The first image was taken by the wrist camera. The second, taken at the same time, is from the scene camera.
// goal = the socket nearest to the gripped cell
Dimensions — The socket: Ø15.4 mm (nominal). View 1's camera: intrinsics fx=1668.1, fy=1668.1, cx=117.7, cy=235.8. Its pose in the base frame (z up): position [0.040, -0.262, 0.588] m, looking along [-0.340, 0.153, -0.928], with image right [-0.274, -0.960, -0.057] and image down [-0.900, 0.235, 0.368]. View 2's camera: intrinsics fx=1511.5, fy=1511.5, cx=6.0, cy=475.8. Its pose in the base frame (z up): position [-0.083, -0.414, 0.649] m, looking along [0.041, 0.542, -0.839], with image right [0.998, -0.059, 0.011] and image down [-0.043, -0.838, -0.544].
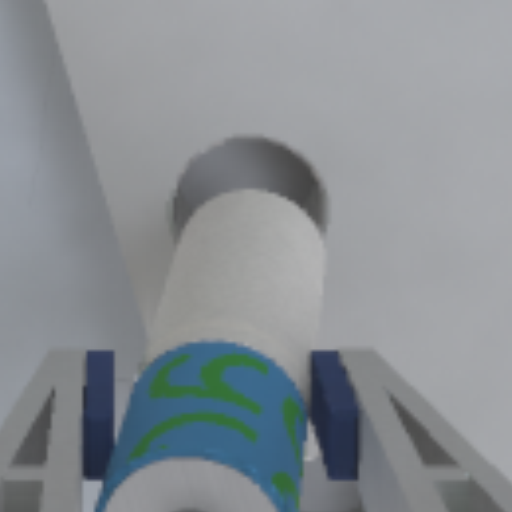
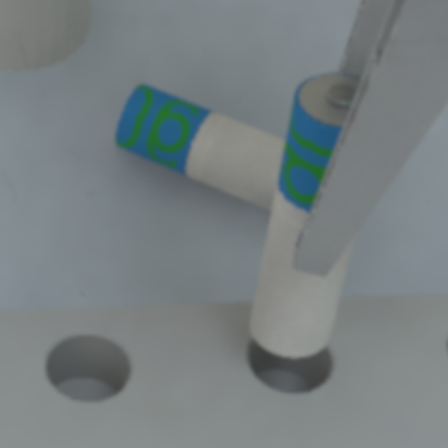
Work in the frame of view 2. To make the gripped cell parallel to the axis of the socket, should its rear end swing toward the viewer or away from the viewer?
Toward

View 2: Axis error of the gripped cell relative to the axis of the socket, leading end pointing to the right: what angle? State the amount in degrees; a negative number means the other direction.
2

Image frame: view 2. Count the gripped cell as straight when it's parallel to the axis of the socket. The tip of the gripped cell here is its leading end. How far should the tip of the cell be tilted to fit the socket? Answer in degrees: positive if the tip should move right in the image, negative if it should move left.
-2°

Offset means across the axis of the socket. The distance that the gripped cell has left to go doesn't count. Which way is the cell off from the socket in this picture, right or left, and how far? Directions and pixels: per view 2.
Left, 1.5 mm

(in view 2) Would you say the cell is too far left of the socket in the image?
Yes

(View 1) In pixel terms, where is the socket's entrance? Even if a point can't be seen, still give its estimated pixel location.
(248, 212)

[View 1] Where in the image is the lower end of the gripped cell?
(251, 256)

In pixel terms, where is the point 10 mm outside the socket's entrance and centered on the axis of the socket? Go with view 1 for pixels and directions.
(249, 249)

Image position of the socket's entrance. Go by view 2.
(290, 357)

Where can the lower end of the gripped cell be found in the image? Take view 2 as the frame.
(289, 329)

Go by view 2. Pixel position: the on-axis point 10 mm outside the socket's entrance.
(300, 323)

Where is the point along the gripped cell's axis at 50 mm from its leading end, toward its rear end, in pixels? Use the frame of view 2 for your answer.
(341, 99)

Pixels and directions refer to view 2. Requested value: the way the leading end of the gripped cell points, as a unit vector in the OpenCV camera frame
[-0.01, 0.63, 0.78]

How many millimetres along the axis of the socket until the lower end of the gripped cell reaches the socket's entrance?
8.1 mm

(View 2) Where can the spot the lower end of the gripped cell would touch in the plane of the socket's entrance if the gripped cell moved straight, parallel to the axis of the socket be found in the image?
(282, 357)

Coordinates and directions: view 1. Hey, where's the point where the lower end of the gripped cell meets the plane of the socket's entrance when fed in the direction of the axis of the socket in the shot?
(250, 226)
